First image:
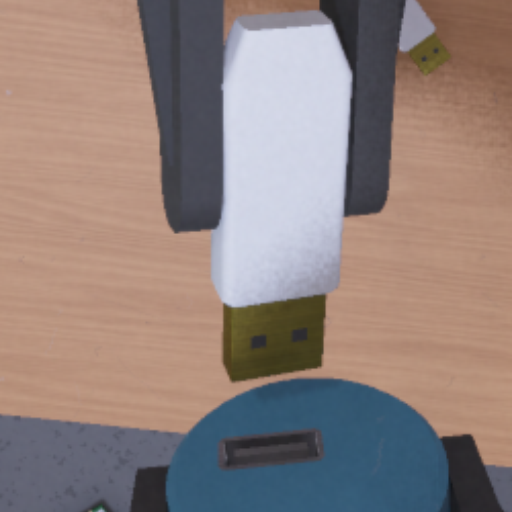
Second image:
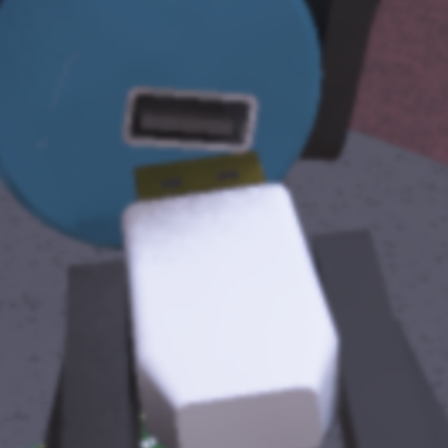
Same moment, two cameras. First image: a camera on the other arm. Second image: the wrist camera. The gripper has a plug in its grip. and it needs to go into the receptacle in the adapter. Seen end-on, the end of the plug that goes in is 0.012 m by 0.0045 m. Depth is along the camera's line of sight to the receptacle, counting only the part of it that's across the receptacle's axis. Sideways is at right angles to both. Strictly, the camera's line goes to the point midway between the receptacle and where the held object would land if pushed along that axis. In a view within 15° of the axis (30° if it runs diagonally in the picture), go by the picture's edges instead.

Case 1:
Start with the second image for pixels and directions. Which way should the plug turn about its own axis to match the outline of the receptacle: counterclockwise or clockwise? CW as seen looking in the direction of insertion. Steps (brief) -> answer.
Across its tip, its midline runs from [135, 188] to [259, 170]
Matched to the receptacle, that would run from [135, 172] to [259, 186]
So it's rolled about 15° counterclockwise
So: Clockwise
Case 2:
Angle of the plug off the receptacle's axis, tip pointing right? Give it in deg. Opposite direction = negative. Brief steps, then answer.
Tip at [197, 179]
30 mm back along its center line: [227, 322]
If it were straight, that would be at [272, 326]
The difference has a component of 37.6 px left
At about 12.73 px/mm, that's 37.6 / 12.73 = 3.0 mm
Its rear end leans asin(3.0 / 30) = 6° that way, so its tip points right
So: 6
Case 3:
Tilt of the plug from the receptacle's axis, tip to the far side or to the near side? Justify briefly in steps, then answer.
If it were straight, the plug would be seen about 25° from end-on
It's seen about 22° from end-on
Its rear end leans 25 - 22 = 3° to the near side, so its tip points to the far side
So: Far side
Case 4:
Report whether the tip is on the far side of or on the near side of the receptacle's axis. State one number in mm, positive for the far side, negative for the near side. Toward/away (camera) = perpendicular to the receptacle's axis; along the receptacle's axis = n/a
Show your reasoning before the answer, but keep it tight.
The second image: tip at [197, 179], receptacle at [190, 119]
The first image: tip at [272, 365], receptacle at [270, 449]
Let g be the gap along the axis, d the offset away from the second image's camera, and s the offset to the right in the second image
s ≈ -2.1 mm
In the second image it looks 5.2 mm out along the axis: 0.4 g + 0.92 d + 0.01 s = 5.2
In the first image it looks 10.0 mm out along the axis: 0.75 g + 0.56 d - 0.35 s = 10.0
Solving: g = 12.0 mm, d = 0.5 mm
So: 0.5
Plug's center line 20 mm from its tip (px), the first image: [276, 227]
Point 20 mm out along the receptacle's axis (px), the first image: [255, 320]
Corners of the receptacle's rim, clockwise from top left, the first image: [223, 441], [316, 431], [319, 457], [223, 467]
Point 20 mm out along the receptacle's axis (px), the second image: [232, 197]
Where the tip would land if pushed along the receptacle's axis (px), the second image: [174, 134]
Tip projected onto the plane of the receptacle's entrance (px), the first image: [280, 439]
